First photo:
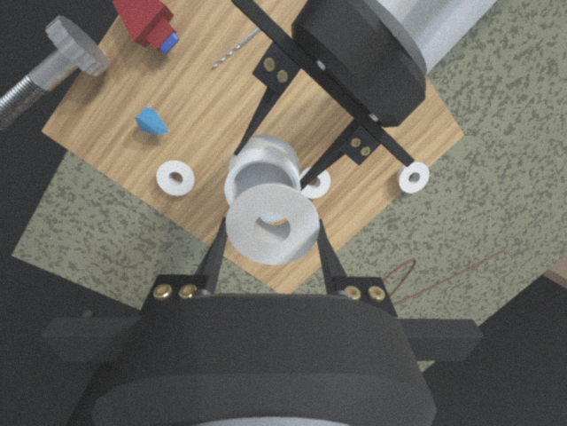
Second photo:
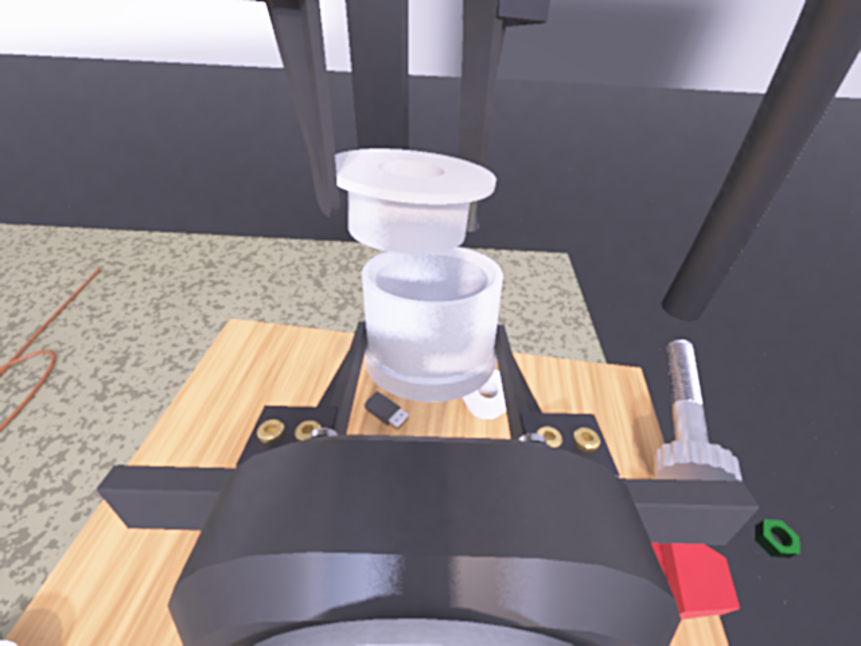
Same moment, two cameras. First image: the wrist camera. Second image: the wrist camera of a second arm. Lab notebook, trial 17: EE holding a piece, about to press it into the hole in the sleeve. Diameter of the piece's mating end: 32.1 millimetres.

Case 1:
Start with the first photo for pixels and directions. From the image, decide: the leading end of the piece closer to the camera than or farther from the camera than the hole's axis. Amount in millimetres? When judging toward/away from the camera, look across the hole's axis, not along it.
farther, 3 mm

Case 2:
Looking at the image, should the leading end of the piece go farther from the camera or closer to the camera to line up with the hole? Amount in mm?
closer, 3 mm

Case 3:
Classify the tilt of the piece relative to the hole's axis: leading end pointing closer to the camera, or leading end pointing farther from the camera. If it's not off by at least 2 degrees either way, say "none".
farther

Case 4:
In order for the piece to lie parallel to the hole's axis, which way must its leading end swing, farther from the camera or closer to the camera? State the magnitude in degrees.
closer, 4 degrees

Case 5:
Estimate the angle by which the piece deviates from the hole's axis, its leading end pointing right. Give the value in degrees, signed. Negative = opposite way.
+3

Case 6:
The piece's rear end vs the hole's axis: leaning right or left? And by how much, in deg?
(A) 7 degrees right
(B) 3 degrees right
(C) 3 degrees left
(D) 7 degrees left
C

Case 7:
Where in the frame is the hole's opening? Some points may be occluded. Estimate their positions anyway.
x=262, y=192

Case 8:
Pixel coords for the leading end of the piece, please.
x=274, y=211

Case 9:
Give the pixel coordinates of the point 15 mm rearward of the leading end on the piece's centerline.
x=272, y=226

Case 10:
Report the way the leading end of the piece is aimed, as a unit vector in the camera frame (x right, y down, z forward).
[0.03, -0.50, 0.87]

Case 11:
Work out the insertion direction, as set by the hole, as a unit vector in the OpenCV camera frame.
[-0.02, -0.56, 0.83]

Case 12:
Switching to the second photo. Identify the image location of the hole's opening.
x=432, y=270

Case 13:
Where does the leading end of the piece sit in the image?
x=407, y=229

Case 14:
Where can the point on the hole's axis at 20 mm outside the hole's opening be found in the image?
x=433, y=203

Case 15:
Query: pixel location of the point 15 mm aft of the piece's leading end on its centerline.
x=411, y=174

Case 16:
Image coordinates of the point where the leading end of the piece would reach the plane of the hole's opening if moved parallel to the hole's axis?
x=408, y=272

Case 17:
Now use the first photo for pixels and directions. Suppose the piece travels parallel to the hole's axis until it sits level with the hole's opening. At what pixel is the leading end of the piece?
x=274, y=198

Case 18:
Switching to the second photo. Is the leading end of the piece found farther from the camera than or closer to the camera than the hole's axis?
closer

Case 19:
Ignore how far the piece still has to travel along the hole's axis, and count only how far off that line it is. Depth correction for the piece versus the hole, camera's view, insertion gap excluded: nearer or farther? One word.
farther
